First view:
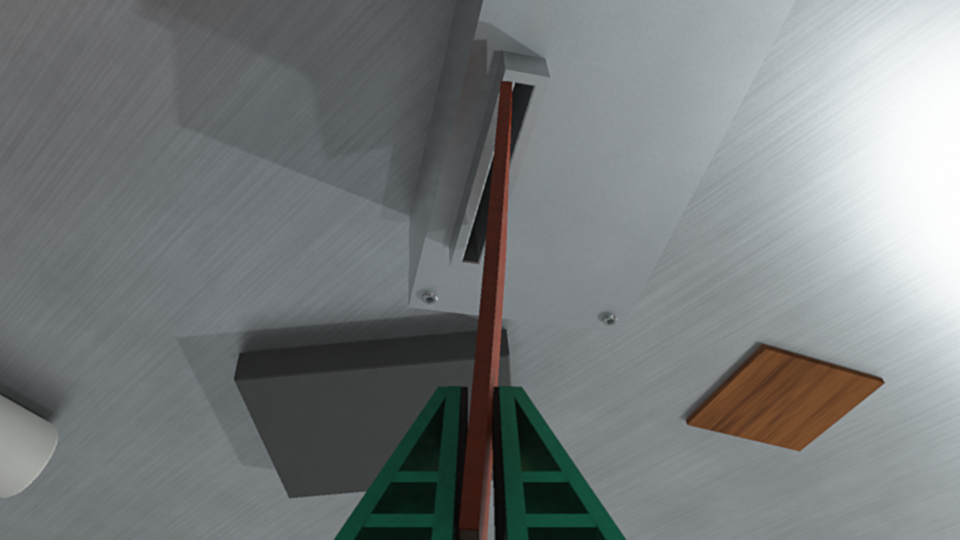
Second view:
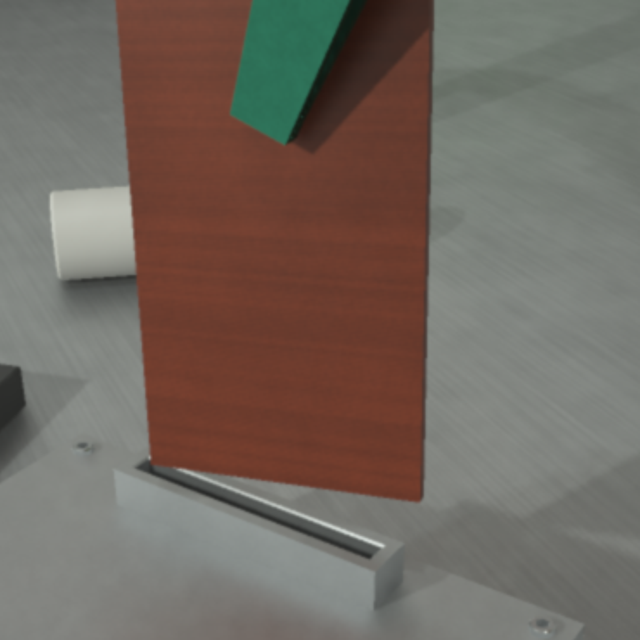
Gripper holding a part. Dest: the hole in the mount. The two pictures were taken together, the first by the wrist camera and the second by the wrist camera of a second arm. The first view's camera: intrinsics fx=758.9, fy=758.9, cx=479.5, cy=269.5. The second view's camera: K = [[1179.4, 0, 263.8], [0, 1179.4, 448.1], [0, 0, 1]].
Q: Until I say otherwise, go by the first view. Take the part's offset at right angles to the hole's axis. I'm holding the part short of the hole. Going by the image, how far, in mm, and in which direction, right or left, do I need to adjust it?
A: 2 mm, left
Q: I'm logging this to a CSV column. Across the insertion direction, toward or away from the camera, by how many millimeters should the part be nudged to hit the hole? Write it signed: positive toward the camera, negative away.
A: -7
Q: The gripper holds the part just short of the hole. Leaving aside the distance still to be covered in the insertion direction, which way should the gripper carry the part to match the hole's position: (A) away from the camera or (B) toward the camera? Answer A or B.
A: A
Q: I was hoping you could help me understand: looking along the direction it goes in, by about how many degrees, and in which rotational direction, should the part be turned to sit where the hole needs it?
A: 13° clockwise
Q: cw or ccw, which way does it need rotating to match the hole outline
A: cw
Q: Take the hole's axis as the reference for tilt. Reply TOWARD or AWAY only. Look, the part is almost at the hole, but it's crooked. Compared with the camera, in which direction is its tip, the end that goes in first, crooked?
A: TOWARD
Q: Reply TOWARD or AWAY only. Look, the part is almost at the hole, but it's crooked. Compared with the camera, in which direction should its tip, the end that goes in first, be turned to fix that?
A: AWAY
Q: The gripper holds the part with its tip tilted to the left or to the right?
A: The tip is tilted to the right.
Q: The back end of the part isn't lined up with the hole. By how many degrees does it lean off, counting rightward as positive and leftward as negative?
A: -8°
